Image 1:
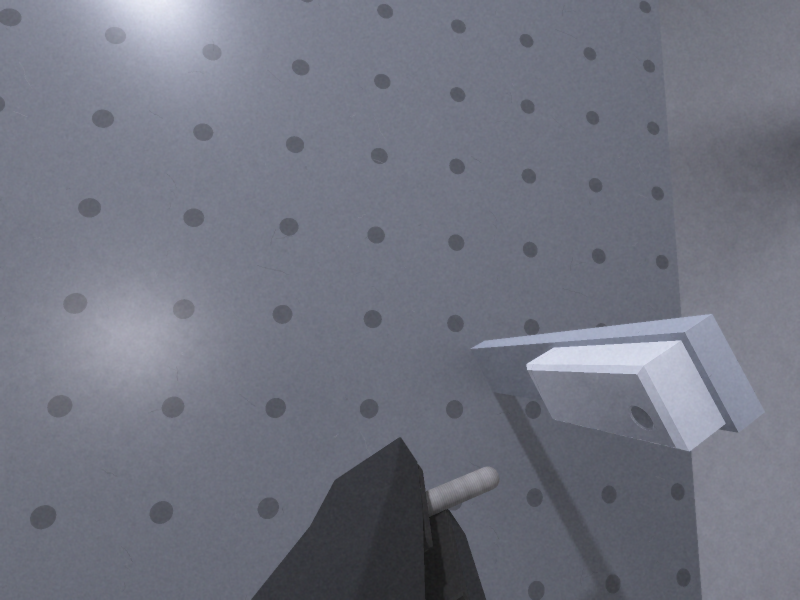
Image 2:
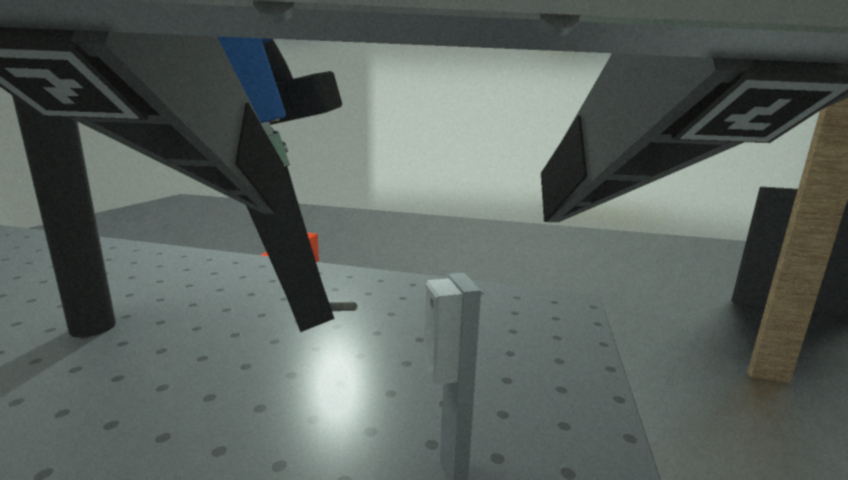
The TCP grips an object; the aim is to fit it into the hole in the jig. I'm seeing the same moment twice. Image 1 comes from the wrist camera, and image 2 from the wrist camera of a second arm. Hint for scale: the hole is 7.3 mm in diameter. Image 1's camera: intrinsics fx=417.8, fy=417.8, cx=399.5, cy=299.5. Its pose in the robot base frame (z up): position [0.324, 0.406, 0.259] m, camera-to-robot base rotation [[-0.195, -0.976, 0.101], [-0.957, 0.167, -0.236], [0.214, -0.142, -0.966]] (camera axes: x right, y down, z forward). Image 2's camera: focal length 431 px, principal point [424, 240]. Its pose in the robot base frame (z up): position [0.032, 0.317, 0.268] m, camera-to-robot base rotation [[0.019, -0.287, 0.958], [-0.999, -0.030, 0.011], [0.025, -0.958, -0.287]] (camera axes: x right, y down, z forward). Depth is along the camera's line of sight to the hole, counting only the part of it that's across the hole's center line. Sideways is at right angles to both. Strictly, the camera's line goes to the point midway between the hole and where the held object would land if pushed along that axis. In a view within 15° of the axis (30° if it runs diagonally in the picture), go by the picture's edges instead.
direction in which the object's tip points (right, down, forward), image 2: [1.00, -0.01, 0.09]
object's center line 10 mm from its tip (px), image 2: [341, 306]
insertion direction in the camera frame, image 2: [0.96, -0.05, 0.26]
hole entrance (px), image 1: [640, 418]
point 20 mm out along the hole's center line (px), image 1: [590, 453]
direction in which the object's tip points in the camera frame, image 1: [0.93, -0.27, 0.24]
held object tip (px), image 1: [497, 474]

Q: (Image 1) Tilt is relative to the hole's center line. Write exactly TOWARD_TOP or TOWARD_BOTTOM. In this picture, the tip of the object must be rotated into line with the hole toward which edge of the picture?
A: TOWARD_TOP
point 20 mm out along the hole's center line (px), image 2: [401, 306]

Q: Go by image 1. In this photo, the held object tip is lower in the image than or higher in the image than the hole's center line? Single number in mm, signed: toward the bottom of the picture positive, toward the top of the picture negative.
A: -8.9

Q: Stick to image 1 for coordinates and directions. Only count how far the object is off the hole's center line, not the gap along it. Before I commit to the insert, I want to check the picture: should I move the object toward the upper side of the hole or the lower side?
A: Move it toward the lower side in the picture.
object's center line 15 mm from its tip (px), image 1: [448, 495]
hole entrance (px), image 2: [431, 303]
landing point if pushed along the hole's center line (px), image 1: [622, 389]
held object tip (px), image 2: [357, 306]
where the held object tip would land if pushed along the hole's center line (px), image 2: [427, 299]

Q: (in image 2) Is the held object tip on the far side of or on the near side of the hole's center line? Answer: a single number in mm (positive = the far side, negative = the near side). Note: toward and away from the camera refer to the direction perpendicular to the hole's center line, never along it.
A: 8.9

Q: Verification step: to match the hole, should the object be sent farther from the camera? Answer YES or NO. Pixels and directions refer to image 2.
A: NO
